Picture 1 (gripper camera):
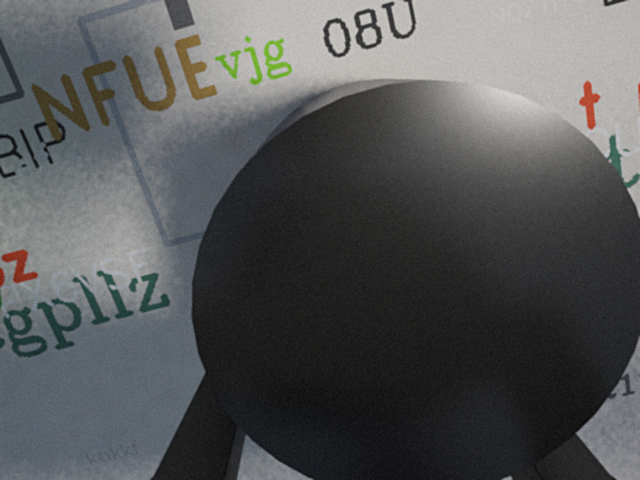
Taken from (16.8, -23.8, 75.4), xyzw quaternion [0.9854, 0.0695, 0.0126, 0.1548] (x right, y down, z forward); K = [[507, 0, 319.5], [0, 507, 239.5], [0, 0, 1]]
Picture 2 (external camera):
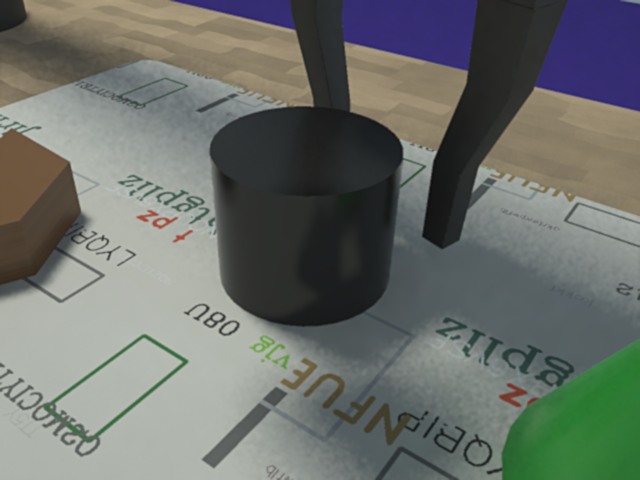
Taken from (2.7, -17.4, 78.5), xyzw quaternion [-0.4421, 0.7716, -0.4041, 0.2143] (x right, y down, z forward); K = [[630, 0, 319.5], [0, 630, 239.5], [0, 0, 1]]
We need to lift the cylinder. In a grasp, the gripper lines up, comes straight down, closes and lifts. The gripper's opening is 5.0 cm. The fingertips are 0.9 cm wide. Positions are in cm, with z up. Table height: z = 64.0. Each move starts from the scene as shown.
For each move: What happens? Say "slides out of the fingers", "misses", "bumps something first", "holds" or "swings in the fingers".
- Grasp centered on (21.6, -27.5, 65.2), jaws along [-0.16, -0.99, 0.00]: slides out of the fingers
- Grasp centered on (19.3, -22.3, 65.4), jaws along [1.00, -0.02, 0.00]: misses
